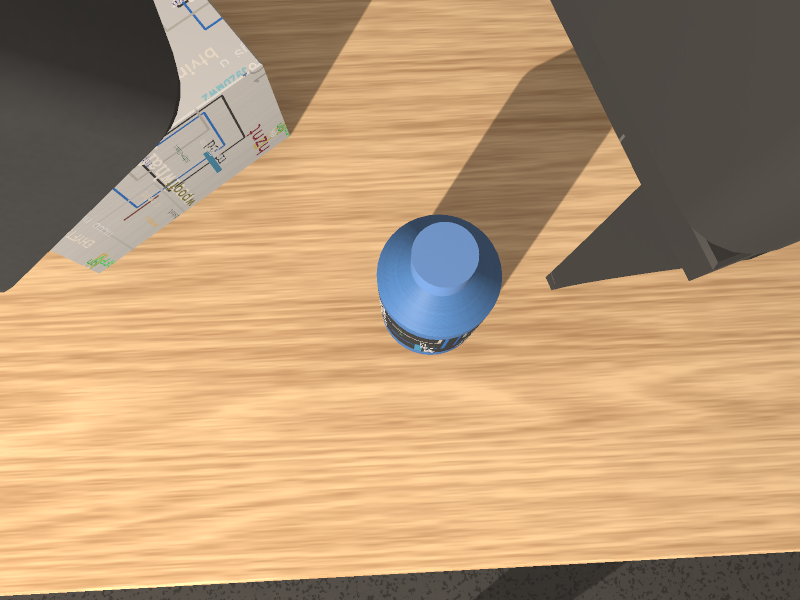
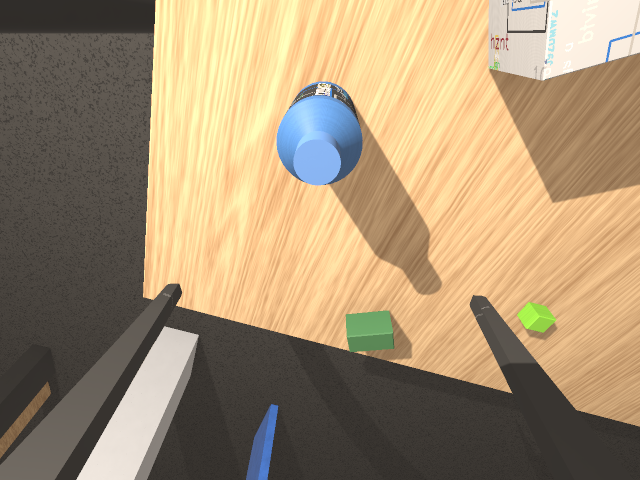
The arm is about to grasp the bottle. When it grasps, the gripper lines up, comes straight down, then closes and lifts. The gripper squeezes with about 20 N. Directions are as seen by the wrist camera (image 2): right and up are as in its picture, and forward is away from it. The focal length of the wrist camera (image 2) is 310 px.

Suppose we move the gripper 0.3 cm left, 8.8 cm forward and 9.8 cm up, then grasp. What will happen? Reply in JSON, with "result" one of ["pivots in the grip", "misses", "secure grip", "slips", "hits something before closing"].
{"result": "misses"}

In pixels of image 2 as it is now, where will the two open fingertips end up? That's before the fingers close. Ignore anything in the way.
[242, 100] and [392, 104]

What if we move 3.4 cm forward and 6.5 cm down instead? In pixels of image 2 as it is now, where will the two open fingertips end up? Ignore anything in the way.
[217, 431] and [431, 442]

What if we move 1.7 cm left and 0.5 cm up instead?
[126, 270] and [415, 282]

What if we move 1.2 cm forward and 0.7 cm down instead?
[196, 303] and [453, 314]

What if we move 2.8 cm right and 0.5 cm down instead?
[272, 305] and [565, 317]
